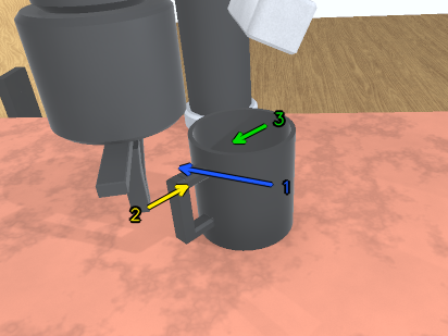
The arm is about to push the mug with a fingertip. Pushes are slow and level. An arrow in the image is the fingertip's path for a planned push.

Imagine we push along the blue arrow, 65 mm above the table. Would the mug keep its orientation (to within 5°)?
No.

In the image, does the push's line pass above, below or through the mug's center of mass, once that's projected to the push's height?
Below it

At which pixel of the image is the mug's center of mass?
(239, 187)

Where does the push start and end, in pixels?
From (271, 184) to (180, 168)
